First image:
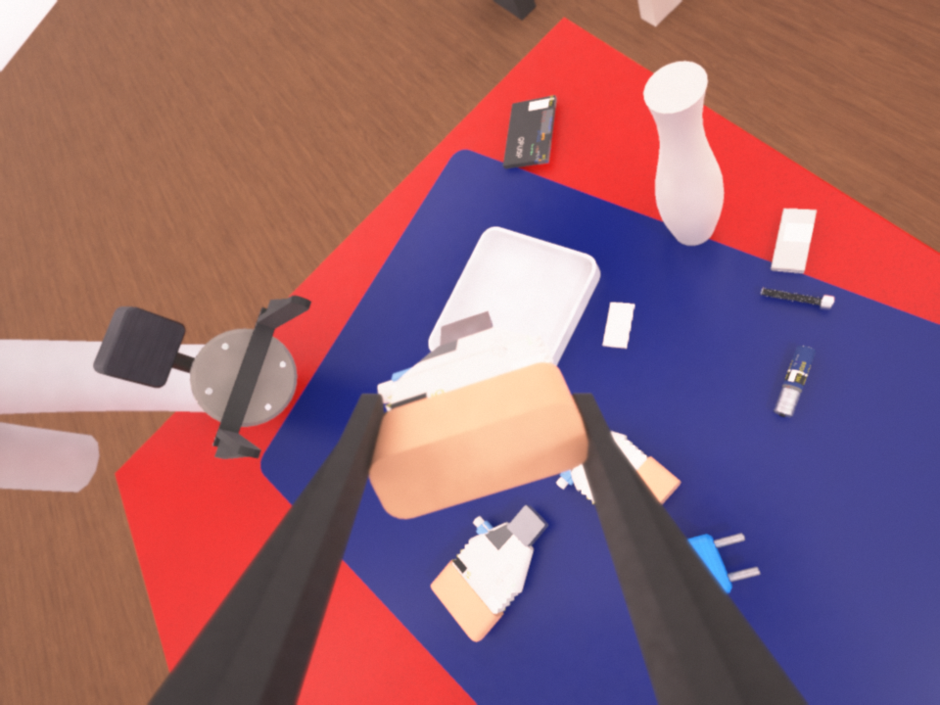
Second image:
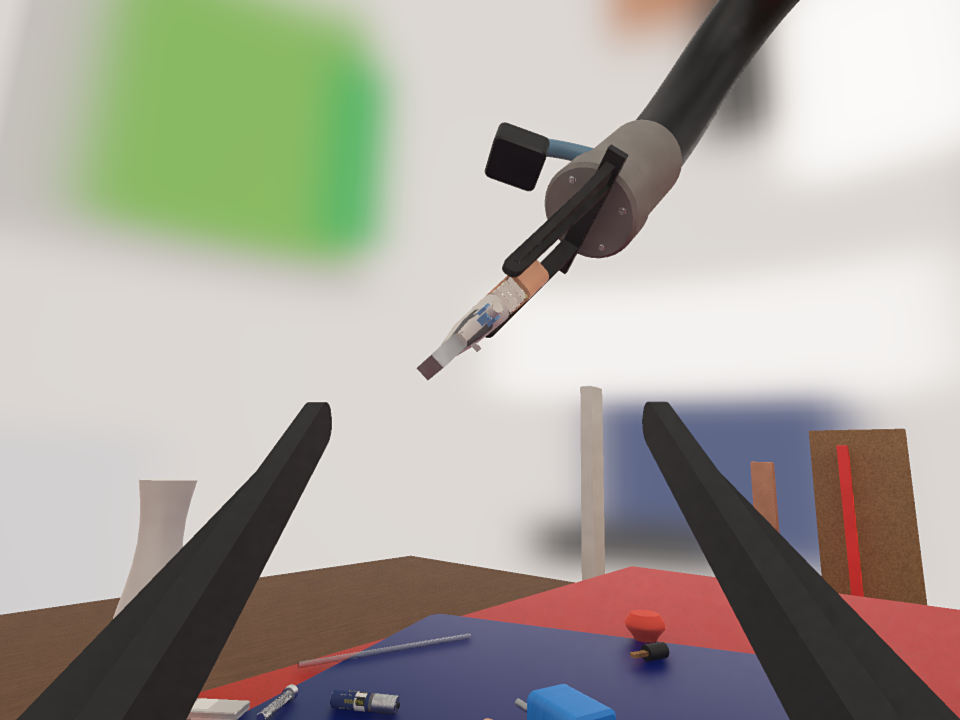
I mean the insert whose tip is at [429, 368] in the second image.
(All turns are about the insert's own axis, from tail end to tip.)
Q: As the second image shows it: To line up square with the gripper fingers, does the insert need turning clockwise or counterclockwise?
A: Counterclockwise

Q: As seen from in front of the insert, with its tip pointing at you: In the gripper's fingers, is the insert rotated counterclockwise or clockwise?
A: Clockwise

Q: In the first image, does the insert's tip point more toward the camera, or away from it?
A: Away
